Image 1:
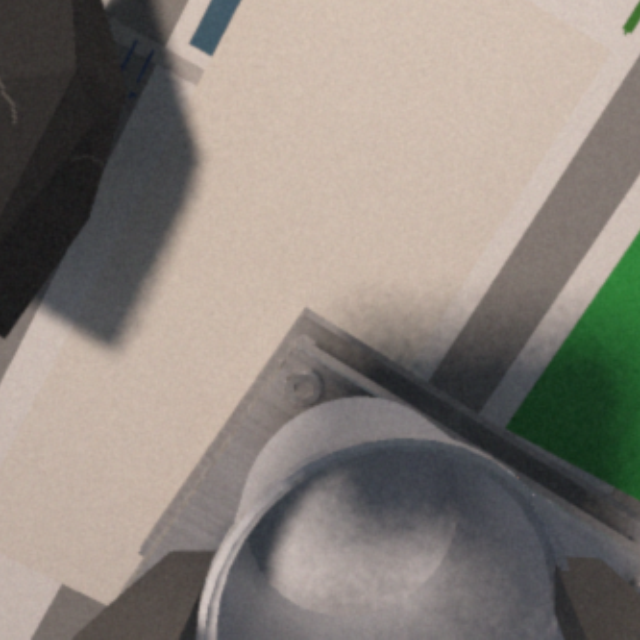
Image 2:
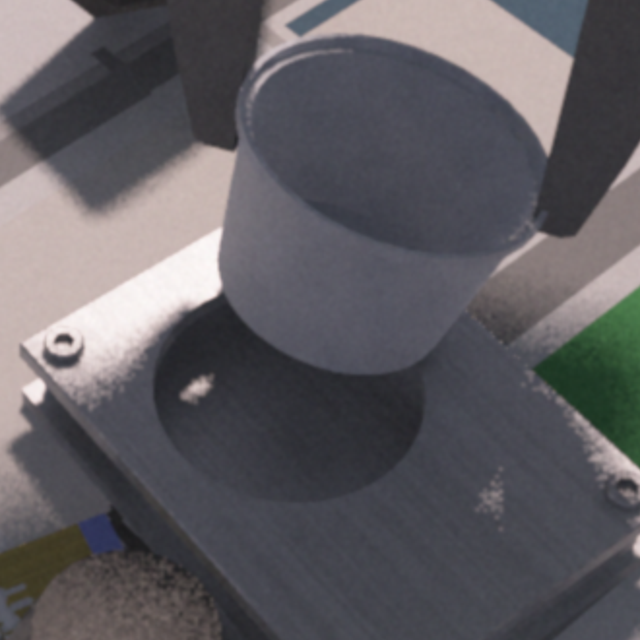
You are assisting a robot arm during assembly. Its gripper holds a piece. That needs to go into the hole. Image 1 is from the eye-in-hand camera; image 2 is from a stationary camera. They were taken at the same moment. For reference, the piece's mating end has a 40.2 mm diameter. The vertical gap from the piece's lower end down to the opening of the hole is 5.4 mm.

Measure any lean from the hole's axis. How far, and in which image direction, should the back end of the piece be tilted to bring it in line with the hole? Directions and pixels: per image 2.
13° to the left
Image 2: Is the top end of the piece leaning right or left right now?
Right
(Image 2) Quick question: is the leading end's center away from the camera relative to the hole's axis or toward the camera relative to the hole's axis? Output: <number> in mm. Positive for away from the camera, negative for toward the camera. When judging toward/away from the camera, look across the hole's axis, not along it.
18.5
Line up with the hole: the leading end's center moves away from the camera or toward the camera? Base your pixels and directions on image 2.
Toward
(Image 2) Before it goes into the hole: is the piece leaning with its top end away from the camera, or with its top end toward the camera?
away
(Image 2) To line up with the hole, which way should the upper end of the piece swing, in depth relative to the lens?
Toward the lens
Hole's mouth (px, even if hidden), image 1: (349, 577)
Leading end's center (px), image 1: (354, 507)
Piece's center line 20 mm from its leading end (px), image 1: (374, 571)
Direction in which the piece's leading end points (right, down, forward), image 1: [-0.17, -0.04, 0.98]
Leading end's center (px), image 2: (331, 284)
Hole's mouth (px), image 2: (288, 387)
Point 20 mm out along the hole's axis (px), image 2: (296, 312)
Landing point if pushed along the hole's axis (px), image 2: (328, 303)
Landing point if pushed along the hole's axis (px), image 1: (355, 488)
